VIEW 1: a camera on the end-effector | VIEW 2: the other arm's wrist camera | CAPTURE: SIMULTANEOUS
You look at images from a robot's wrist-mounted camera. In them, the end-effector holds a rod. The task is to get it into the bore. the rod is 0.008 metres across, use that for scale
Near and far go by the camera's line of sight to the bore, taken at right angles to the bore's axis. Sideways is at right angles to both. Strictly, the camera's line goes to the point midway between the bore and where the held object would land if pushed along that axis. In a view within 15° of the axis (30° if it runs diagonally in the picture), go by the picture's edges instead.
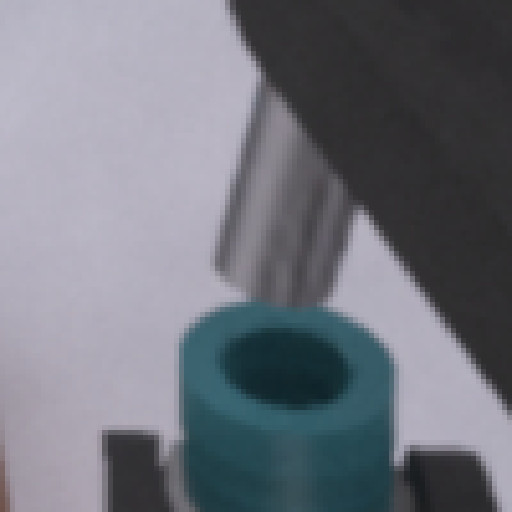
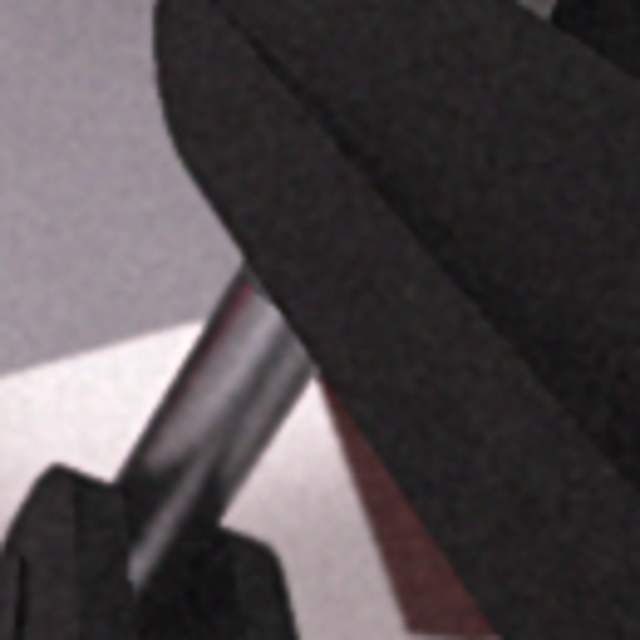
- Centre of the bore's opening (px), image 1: (285, 363)
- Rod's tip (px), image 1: (273, 271)
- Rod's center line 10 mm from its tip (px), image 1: (305, 154)
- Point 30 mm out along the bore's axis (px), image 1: (285, 5)
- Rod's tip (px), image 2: (296, 289)
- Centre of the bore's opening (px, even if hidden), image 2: (322, 221)
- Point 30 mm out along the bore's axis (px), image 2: (225, 540)
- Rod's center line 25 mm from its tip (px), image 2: (148, 528)
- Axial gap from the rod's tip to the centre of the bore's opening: 0.7 cm
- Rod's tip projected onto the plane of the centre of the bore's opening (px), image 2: (320, 208)
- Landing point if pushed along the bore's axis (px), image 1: (273, 348)
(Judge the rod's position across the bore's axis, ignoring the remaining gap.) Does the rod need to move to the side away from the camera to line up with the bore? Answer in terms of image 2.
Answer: No
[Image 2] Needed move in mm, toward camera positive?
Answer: 2 mm
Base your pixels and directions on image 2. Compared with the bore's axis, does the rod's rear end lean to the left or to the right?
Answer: Left
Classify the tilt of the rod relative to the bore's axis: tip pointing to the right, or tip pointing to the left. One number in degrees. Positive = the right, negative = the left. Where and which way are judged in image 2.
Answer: 12
